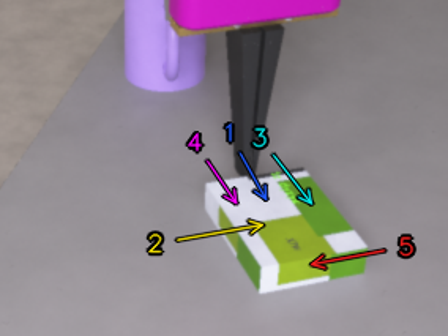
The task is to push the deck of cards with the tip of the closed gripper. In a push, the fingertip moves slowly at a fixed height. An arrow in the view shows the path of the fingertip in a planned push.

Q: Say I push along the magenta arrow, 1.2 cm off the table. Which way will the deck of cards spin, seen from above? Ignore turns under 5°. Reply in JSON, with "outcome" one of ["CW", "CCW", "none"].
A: {"outcome": "CCW"}
